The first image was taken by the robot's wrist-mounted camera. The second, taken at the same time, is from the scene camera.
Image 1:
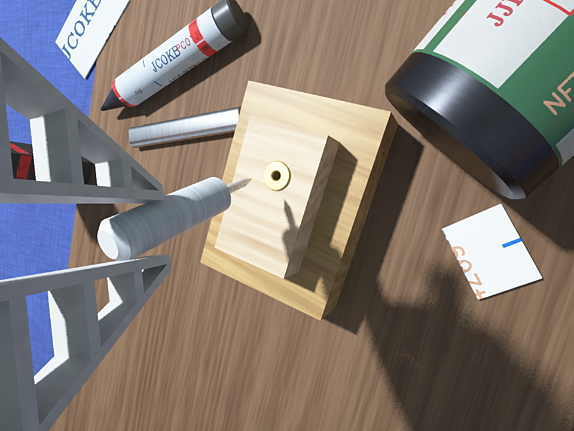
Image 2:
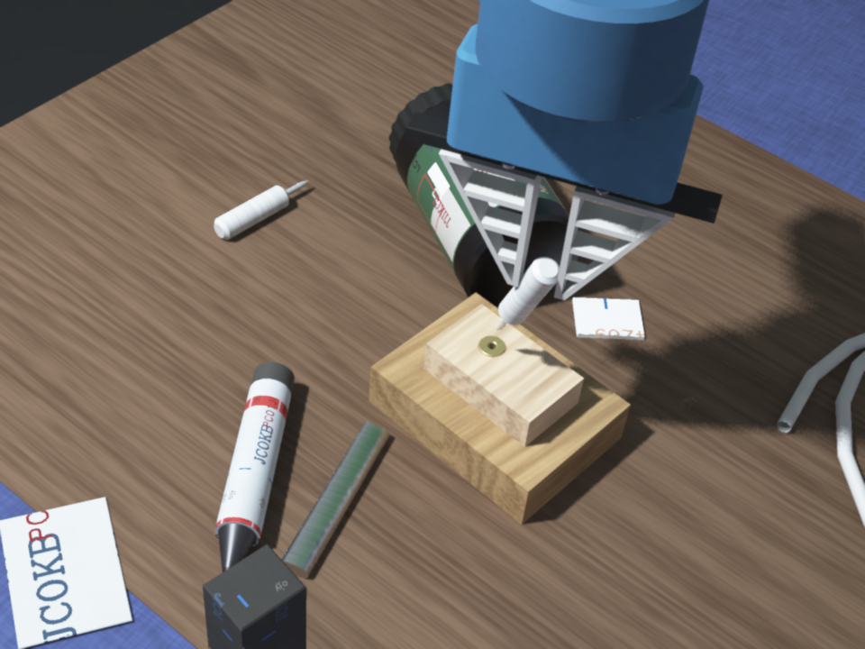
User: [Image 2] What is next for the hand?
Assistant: Swing the held object's rear end 16° left and 15° to the far side, pivoting on its leading end. Shift the held object 1 mm left and 4 mm to the far side. Then push it straight in.
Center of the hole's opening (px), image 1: (275,175)
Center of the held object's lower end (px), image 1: (251,179)
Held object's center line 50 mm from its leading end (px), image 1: (134,232)
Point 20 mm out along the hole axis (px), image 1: (250,171)
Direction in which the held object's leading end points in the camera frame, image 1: [0.54, -0.36, 0.76]
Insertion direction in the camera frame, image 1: [0.42, -0.04, 0.91]
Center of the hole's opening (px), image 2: (492,345)
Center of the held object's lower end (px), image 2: (496,330)
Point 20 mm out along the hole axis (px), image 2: (497,312)
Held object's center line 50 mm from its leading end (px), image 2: (540,277)
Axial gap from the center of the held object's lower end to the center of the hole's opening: 14 mm
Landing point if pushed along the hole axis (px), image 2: (493,352)
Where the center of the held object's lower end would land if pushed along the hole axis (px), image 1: (268,181)
